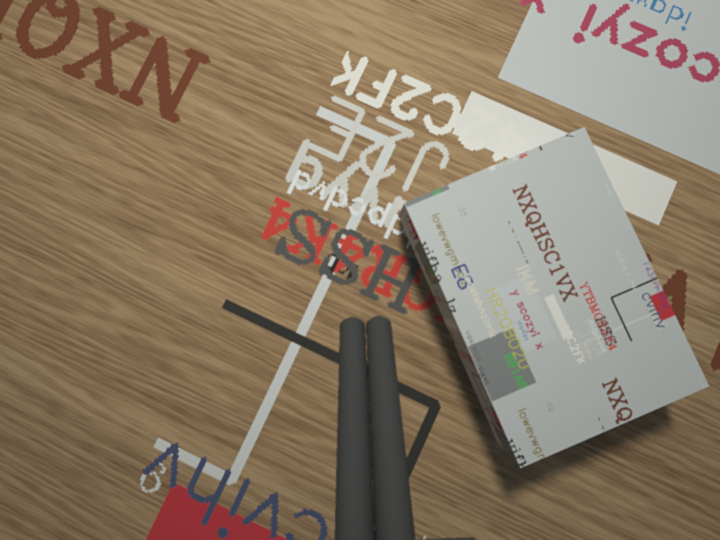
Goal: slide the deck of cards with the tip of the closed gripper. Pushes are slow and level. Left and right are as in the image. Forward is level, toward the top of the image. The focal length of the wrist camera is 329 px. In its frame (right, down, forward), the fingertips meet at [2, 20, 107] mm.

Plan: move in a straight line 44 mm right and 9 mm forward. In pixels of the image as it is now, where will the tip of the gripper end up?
[500, 301]

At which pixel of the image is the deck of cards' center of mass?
[538, 292]

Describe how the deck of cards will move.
It slides along with almost no turn.

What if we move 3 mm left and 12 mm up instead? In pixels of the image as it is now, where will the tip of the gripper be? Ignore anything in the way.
[354, 335]

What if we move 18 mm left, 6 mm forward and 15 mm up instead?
[301, 314]
